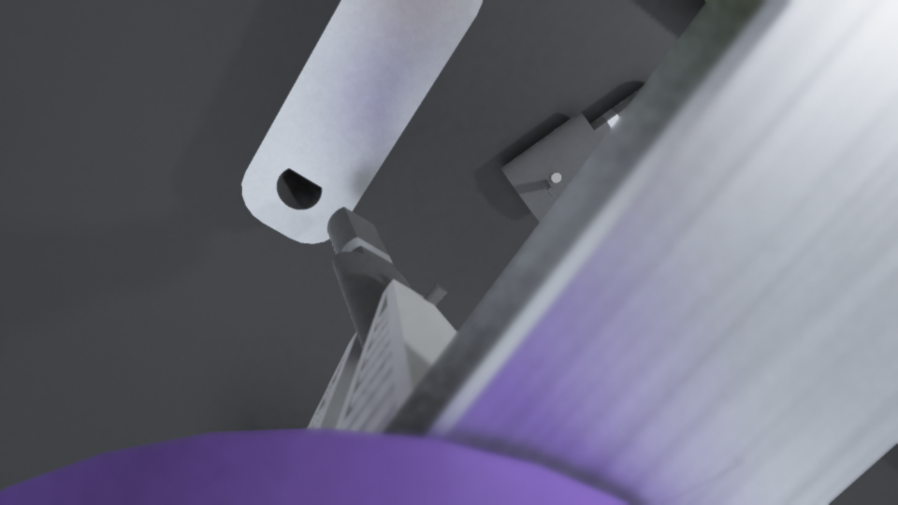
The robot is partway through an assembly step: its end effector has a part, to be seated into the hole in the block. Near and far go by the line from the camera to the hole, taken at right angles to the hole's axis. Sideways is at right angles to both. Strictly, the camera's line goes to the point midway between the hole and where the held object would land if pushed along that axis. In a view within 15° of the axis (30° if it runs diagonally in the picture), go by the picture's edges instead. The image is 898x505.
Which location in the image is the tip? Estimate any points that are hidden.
(350, 224)
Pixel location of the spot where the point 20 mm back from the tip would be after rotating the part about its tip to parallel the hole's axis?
(335, 269)
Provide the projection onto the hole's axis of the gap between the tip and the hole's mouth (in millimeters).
13 mm
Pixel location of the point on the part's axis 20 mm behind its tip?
(377, 288)
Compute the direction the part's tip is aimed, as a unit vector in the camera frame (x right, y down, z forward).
[-0.34, -0.54, 0.77]
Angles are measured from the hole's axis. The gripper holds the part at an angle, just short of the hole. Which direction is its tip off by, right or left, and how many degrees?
Left, 22 degrees
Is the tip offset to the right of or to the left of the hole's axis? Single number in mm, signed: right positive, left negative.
+12
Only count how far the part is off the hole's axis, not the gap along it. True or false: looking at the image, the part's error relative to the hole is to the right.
True
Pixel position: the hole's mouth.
(299, 188)
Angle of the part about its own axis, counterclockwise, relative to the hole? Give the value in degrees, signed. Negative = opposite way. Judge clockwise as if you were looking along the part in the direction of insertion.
-8
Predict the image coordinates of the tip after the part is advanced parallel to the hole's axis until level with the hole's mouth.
(357, 202)
